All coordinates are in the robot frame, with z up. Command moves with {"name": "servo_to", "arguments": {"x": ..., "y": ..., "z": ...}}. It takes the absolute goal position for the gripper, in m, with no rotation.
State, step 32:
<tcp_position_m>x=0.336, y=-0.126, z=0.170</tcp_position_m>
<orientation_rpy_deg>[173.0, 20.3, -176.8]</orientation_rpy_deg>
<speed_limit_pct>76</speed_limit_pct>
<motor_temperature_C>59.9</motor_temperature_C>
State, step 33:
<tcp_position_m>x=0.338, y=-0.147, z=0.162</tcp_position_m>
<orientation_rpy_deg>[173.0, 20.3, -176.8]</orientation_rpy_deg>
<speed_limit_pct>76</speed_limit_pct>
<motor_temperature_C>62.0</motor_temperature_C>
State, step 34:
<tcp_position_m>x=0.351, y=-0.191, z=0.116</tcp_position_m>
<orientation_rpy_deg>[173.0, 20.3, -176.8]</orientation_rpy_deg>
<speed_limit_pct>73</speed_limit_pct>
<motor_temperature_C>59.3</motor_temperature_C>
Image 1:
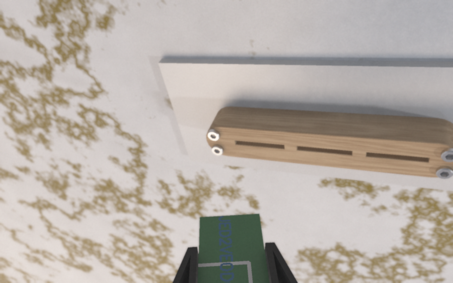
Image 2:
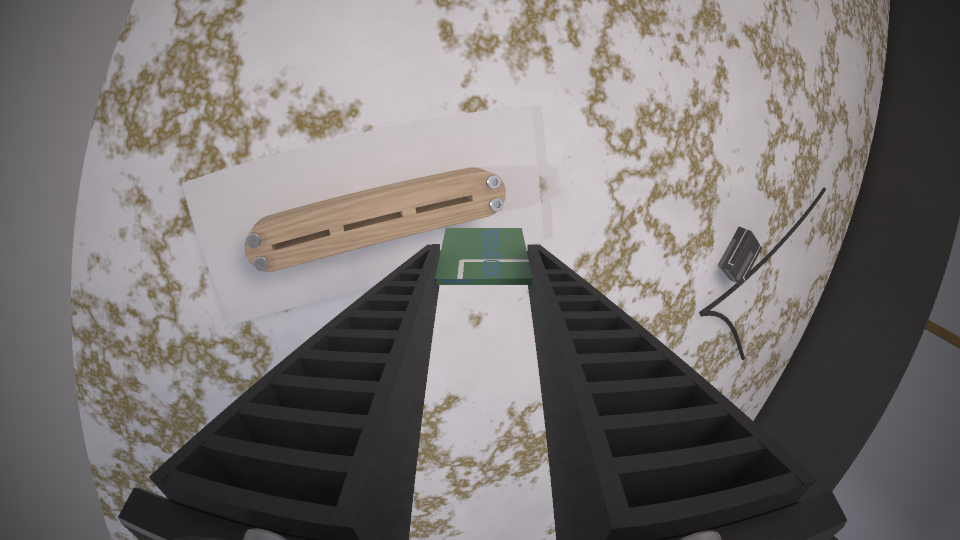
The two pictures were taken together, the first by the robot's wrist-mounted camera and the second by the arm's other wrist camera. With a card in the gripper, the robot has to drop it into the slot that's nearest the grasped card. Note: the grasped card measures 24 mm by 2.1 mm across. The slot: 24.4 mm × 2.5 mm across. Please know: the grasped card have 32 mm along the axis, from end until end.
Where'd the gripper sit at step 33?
x=0.338, y=-0.147, z=0.162
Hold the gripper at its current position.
{"name": "servo_to", "arguments": {"x": 0.351, "y": -0.191, "z": 0.116}}
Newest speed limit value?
73%
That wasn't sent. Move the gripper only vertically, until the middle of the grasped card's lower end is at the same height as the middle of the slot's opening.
{"name": "servo_to", "arguments": {"x": 0.351, "y": -0.191, "z": 0.073}}
